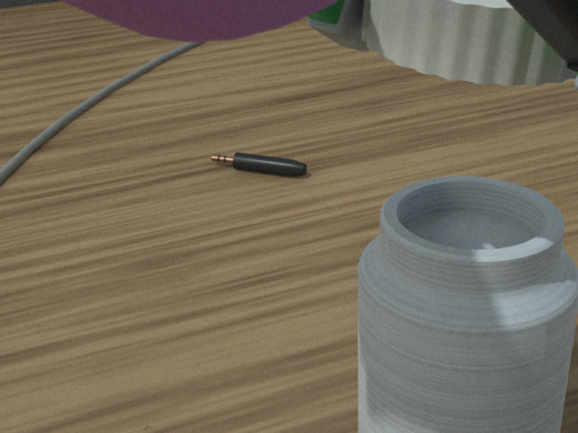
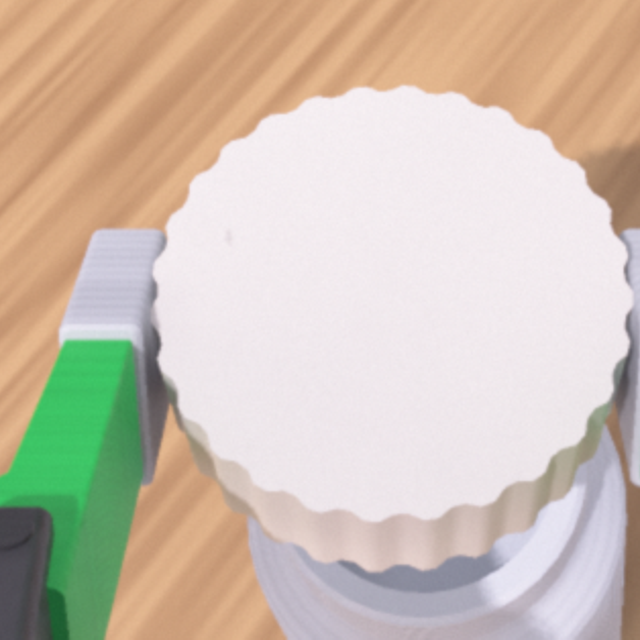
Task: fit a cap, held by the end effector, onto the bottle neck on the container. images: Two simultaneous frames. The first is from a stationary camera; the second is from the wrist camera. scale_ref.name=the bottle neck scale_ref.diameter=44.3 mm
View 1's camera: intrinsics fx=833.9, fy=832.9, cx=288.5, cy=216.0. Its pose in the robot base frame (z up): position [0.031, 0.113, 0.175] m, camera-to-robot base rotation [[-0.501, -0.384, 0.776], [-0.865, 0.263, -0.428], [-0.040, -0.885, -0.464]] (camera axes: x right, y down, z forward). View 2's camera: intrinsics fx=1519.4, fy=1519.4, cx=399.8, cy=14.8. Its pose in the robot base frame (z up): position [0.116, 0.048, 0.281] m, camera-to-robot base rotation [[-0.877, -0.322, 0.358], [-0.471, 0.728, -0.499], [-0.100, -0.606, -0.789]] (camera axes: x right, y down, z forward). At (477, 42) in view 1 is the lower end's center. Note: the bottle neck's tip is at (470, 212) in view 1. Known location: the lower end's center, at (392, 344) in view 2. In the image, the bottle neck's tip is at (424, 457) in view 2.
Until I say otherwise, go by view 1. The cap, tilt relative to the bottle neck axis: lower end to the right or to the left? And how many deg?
5.5° left
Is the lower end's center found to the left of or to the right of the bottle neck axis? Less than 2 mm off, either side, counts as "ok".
ok
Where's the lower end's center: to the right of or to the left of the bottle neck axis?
left
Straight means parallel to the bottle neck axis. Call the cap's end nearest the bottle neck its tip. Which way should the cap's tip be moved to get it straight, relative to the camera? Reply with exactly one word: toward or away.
toward
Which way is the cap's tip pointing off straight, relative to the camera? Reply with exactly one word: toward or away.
away
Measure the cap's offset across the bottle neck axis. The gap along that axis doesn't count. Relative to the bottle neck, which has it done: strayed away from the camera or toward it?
toward
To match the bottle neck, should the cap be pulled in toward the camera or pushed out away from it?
Pushed out
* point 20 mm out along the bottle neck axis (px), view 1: (475, 136)
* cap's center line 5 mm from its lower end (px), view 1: (480, 20)
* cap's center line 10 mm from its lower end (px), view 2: (392, 304)
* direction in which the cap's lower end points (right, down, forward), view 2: [0.00, 0.61, 0.79]
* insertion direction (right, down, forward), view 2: [0.10, 0.61, 0.79]
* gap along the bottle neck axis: 43.5 mm
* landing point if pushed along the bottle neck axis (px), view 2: (425, 484)
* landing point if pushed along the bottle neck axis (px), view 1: (465, 218)
